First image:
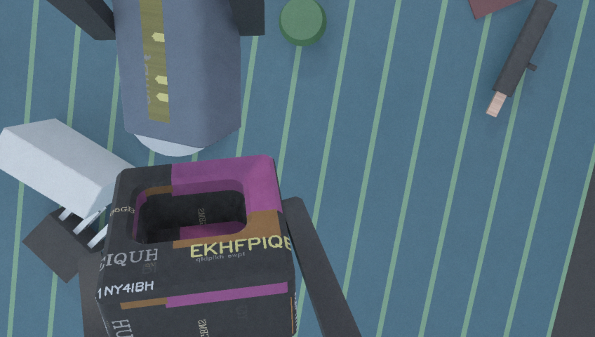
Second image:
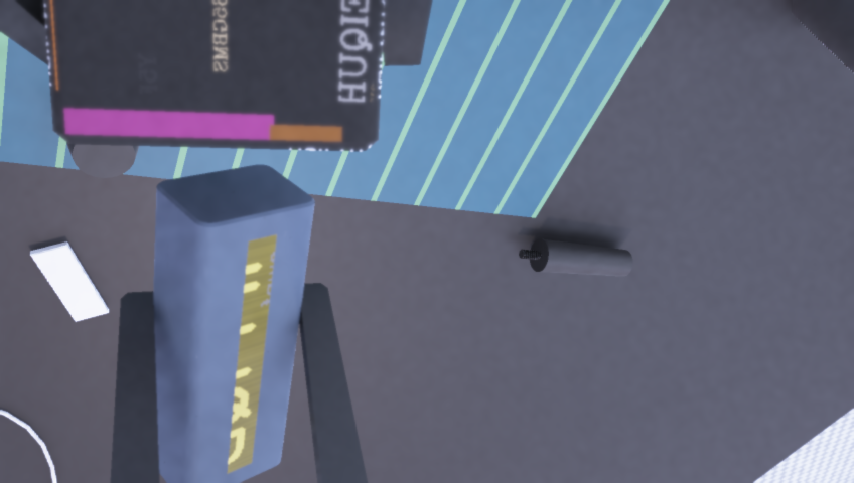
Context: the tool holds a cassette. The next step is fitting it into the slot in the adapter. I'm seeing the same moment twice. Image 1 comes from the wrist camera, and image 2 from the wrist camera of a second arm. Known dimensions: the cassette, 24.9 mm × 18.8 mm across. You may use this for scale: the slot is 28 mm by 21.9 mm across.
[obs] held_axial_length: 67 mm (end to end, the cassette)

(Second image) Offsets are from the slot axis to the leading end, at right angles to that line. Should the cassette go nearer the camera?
Yes
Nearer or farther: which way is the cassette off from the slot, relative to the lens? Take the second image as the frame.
Farther
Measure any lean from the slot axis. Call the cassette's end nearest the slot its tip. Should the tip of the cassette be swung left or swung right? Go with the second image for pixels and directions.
It should be swung left.
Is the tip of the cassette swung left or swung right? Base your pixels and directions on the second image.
It's swung right.
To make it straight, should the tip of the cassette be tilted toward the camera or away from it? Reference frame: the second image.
The tip should be tilted 13° away from the camera.
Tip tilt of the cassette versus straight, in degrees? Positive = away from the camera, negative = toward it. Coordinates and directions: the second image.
-13°
